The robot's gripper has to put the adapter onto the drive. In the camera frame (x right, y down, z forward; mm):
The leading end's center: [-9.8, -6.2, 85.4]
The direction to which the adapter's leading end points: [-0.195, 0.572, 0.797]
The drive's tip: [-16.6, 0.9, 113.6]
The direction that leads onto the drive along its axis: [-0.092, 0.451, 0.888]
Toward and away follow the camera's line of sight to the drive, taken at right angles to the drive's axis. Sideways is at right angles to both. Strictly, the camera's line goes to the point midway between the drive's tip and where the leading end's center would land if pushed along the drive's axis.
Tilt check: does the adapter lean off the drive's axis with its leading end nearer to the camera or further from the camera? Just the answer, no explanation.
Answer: nearer
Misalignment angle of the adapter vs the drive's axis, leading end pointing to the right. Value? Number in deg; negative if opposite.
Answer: -6.9
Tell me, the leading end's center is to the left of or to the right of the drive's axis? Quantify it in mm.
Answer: 3.4 mm right
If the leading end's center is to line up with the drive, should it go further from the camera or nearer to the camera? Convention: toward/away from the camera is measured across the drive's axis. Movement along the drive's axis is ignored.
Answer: further
